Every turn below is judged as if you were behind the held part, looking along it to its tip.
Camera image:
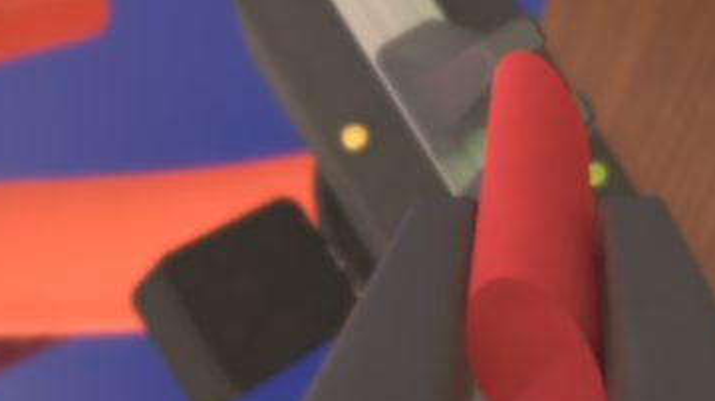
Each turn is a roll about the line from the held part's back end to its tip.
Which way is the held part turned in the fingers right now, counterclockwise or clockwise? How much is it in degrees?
18.9° counterclockwise

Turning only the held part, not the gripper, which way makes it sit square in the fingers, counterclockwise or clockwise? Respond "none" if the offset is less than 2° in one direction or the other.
Clockwise
